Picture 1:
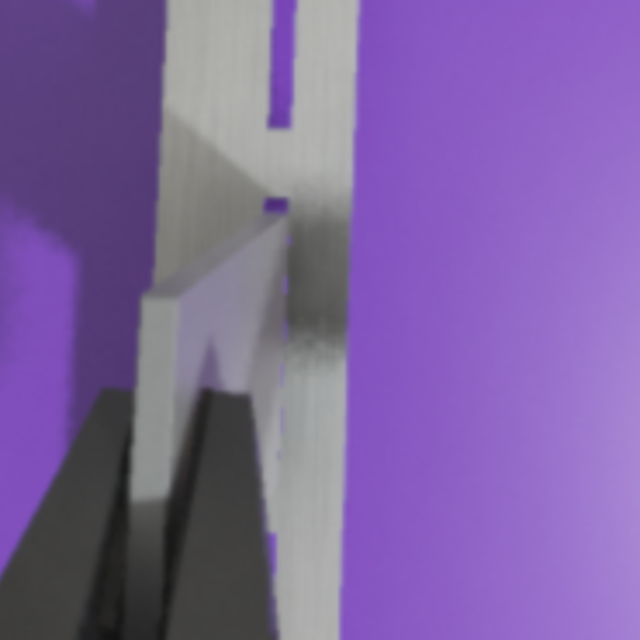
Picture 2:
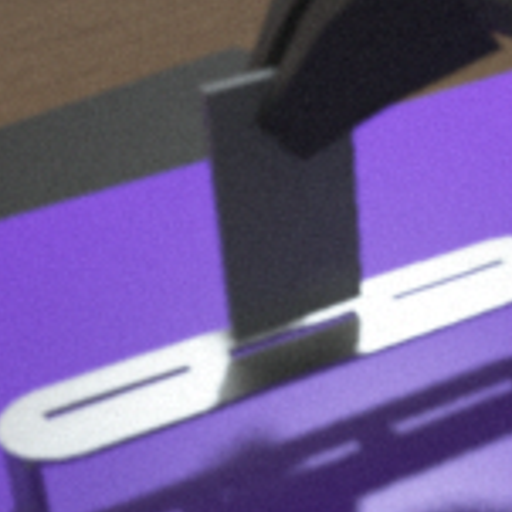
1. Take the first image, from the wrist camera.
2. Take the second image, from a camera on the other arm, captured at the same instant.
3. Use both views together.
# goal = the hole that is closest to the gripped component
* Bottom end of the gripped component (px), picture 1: (271, 342)
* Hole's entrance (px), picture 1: (271, 326)
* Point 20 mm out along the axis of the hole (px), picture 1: (248, 367)
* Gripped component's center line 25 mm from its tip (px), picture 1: (234, 394)
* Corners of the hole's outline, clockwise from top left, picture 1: (263, 197), (289, 198), (280, 459), (253, 458)
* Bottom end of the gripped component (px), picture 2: (298, 318)
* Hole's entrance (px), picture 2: (294, 331)
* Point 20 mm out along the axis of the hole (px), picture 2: (289, 254)
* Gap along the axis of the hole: 3.0 mm
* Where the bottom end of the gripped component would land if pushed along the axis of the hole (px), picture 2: (299, 329)
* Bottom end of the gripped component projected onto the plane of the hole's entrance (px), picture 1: (274, 337)

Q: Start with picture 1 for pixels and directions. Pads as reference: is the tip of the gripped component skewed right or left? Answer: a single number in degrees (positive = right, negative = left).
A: 3

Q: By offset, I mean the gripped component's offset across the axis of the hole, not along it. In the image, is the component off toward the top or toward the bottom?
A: Bottom

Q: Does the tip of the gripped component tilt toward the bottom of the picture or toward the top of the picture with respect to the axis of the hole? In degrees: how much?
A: 2° down

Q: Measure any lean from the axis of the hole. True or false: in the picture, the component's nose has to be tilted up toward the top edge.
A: True

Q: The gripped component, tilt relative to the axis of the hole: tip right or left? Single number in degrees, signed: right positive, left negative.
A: 2

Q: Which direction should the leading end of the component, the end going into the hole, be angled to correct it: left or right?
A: left

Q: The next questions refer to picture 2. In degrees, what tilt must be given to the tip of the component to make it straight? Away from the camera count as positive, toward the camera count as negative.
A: -2°
